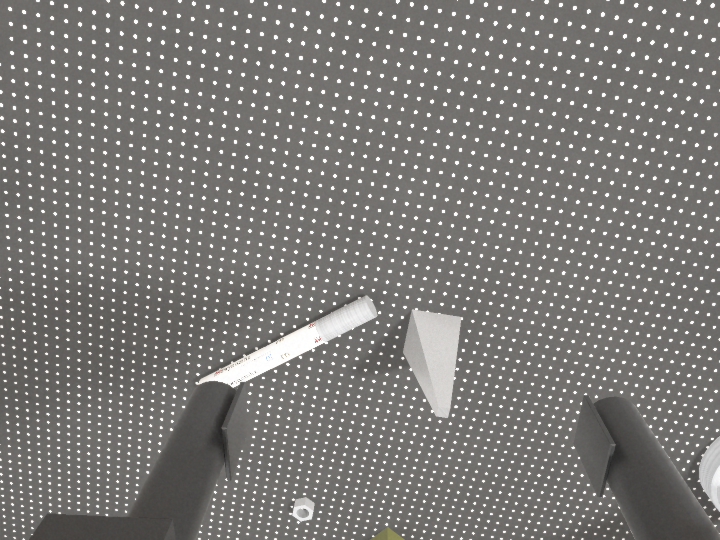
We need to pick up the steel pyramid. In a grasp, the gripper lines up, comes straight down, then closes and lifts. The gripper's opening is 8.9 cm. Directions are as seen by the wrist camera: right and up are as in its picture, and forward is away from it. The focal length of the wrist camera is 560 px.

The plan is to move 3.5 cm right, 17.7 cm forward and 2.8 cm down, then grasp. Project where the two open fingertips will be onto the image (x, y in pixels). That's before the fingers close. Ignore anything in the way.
(367, 380) and (519, 386)

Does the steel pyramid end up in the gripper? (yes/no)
yes

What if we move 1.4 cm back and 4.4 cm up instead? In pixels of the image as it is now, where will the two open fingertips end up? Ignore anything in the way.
(235, 239) and (600, 251)

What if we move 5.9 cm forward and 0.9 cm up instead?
(278, 343) and (516, 351)

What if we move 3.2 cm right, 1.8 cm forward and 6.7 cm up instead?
(363, 170) and (660, 178)
